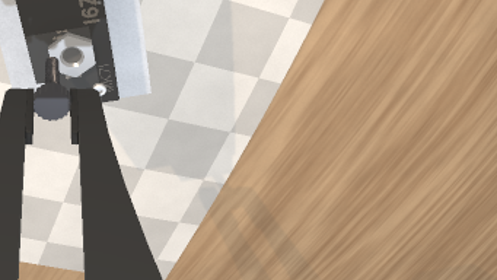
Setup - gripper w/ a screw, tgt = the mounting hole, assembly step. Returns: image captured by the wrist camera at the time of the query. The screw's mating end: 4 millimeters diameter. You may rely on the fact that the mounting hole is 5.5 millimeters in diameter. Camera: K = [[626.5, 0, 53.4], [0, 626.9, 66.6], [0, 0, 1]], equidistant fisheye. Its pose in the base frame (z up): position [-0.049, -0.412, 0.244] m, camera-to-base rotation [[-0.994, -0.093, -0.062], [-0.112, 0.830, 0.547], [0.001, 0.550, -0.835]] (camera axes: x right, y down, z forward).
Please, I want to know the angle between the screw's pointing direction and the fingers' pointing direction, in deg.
0
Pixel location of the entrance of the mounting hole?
(72, 57)
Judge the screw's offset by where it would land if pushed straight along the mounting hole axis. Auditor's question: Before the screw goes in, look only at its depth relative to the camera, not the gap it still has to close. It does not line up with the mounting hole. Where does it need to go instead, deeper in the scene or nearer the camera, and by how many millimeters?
Deeper in the scene, 3 mm
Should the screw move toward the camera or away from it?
away
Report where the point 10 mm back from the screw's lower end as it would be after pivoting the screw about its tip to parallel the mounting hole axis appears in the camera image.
(52, 82)
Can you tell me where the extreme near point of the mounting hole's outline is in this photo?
(72, 49)
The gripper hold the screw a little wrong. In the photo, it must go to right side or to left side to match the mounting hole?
Right side
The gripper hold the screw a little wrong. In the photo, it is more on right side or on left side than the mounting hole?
Left side
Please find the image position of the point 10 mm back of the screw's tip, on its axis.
(52, 83)
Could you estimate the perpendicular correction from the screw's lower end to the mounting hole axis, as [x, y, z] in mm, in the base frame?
[-6.0, 2.1, 0.0]
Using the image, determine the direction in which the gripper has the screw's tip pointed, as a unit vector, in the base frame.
[0.00, -0.01, -1.00]
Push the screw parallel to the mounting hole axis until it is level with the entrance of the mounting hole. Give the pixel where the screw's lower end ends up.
(52, 49)
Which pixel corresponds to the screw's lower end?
(52, 62)
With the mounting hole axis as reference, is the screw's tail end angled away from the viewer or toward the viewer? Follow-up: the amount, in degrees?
1° away
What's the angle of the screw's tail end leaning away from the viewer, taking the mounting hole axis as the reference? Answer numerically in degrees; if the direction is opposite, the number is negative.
1
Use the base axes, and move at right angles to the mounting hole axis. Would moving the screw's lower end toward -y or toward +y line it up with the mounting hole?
+y
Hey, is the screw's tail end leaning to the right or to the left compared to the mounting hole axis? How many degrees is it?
0°
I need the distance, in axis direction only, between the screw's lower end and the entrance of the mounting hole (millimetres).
7
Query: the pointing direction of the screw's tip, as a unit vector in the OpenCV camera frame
[0.00, -0.56, 0.83]
